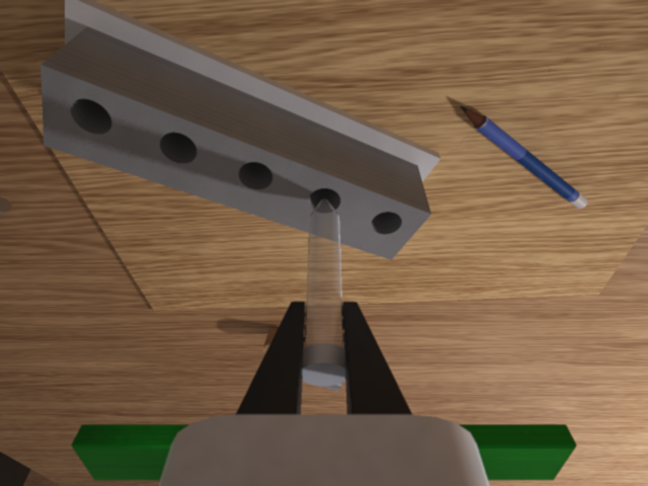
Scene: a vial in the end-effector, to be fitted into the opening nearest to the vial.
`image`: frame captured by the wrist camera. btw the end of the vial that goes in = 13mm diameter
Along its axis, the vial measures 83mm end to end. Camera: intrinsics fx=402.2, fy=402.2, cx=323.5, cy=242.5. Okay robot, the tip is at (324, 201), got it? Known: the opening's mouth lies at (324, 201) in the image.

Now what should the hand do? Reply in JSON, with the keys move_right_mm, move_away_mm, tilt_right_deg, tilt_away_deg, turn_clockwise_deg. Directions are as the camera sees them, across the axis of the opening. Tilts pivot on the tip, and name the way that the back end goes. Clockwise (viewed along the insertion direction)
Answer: {"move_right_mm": 0.1, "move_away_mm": 0.6, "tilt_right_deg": 0, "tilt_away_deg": 0, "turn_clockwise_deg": 0}
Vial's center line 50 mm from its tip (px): (324, 289)
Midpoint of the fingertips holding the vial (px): (324, 305)
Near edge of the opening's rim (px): (324, 188)
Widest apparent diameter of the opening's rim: 32 px
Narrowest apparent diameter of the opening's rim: 25 px
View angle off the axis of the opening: 40 degrees
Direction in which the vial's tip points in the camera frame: [0.00, -0.72, 0.70]
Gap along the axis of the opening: 0.11 cm
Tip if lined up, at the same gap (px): (324, 202)
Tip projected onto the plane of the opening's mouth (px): (324, 200)
